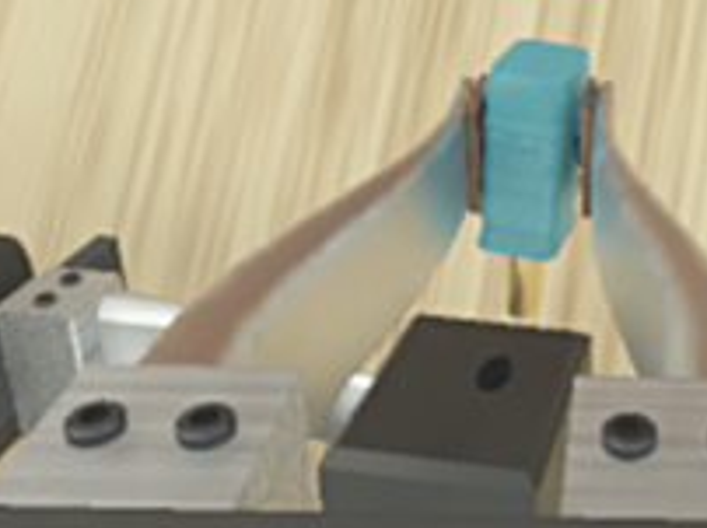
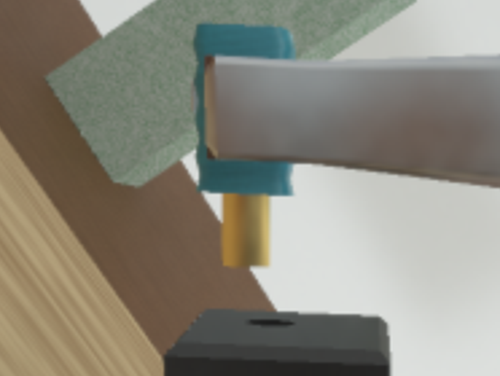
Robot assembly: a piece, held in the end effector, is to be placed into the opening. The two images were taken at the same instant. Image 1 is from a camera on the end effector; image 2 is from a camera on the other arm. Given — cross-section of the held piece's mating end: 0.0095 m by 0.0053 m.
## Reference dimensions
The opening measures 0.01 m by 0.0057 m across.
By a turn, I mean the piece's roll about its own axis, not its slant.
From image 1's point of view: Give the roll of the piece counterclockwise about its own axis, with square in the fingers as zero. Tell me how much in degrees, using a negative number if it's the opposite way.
-11
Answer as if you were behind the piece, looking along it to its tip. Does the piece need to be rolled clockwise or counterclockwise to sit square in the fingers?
Counterclockwise
